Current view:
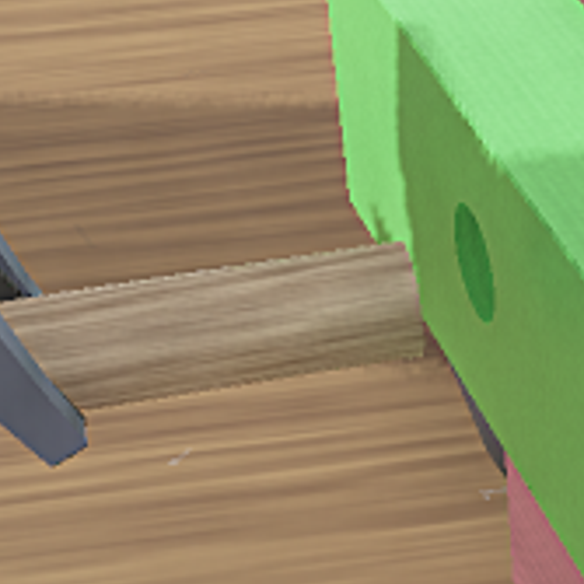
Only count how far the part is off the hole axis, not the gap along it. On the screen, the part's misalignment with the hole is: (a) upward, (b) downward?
(b) downward

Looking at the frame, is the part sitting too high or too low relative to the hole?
Too low

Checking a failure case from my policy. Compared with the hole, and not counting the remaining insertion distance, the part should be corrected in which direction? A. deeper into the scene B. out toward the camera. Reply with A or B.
A

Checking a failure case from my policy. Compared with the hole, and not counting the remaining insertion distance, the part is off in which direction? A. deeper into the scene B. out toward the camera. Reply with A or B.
B

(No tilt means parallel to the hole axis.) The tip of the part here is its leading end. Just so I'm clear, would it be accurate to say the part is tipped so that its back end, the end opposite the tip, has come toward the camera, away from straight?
No

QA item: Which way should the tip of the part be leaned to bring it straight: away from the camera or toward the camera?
The tip should be leaned 5° away from the camera.

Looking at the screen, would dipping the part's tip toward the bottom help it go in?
No
